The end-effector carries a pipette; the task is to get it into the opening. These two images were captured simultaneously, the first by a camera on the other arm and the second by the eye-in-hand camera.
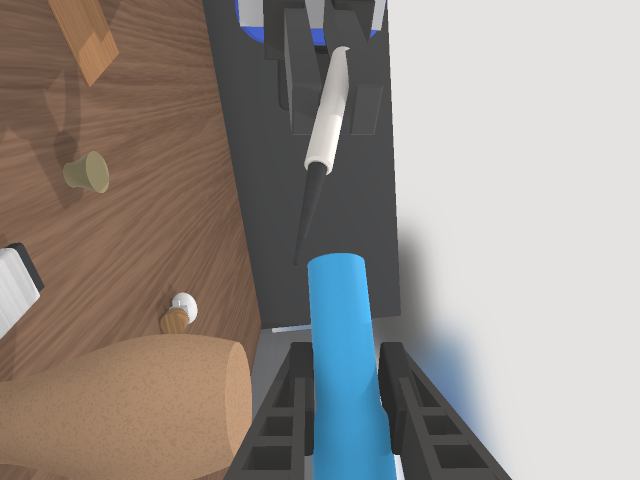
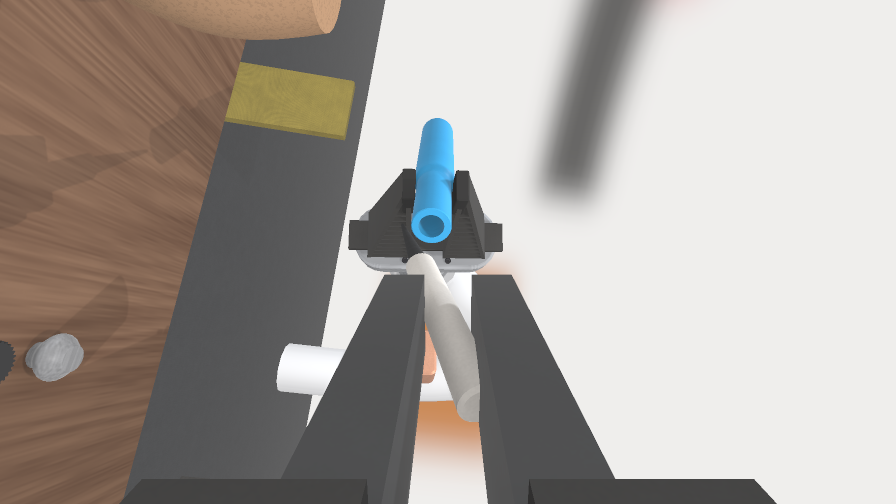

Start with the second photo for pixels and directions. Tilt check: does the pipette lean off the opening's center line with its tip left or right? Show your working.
Tip at [402, 225]
50 mm back along its center line: [424, 276]
If it were straight, that would be at [389, 296]
The difference has a component of 32.6 px right
At about 2.89 px/mm, that's 32.6 / 2.89 = 11.3 mm
Its tail end leans asin(11.3 / 50) = 13° that way, so its tip points left
So: Left

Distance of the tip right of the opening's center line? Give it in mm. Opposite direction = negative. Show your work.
Tip at [402, 225], opening at [431, 226]
Gap along the axis ≈ 0.4 mm
Pushed straight in, it lands at [402, 224]
Its miss has a component of 28.7 px left
Scale that way ≈ 2.23 px/mm
Offset = 28.7 / 2.23 = 12.9 mm
So: -12.9

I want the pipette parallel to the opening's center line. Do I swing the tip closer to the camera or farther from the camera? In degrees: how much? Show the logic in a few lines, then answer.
Tip at [402, 225]
50 mm back along its center line: [424, 276]
If it were straight, that would be at [389, 296]
The difference has a component of 20.3 px closer to the camera
At about 2.26 px/mm, that's 20.3 / 2.26 = 9.0 mm
Its tail end leans asin(9.0 / 50) = 10° that way, so its tip points farther from the camera
So: 10° closer
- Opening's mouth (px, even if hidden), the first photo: [335, 262]
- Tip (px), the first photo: [295, 263]
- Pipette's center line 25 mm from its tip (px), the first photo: [309, 202]
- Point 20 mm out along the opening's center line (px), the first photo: [331, 207]
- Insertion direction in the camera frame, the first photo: [0.07, 0.92, -0.39]
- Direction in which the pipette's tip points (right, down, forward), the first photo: [-0.17, 0.83, -0.53]
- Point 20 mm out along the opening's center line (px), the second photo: [429, 250]
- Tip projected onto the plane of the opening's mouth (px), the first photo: [295, 265]

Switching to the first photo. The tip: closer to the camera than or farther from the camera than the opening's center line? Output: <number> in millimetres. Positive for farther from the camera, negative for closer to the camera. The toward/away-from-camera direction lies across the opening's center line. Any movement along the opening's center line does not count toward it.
-0.5
